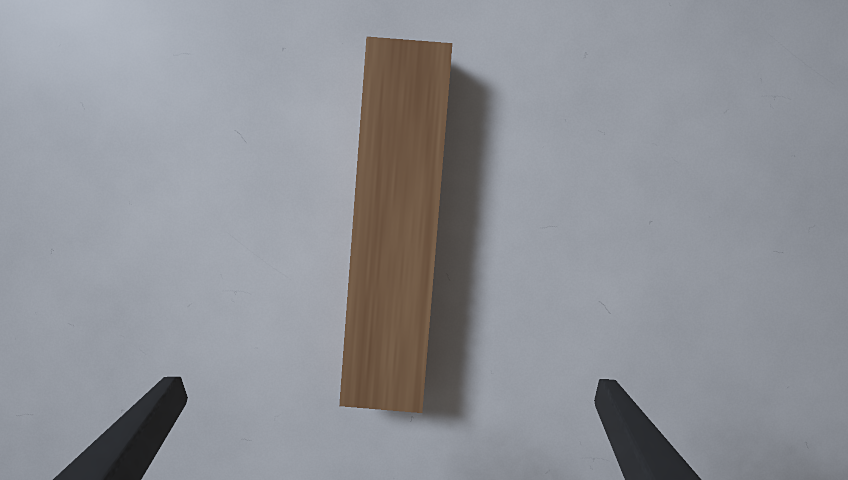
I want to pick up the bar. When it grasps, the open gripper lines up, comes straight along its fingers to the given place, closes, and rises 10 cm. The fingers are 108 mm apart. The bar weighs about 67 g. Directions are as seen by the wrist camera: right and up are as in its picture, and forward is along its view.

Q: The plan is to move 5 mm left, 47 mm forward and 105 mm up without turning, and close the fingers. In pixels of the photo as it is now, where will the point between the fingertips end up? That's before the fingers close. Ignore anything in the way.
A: (386, 60)

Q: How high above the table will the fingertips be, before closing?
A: 40 mm

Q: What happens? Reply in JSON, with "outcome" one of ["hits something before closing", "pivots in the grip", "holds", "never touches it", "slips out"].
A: {"outcome": "never touches it"}

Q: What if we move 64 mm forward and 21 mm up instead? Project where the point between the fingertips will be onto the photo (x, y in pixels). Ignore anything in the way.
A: (401, 284)
